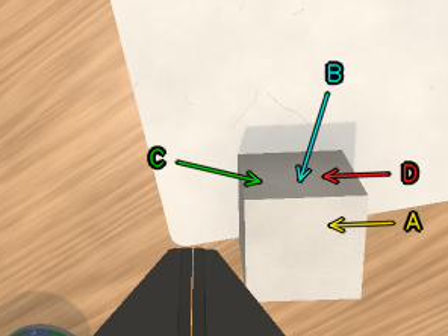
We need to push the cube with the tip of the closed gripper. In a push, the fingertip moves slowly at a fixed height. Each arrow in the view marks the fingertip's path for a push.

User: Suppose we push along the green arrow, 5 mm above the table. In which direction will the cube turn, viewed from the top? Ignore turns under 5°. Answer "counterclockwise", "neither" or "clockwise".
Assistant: clockwise
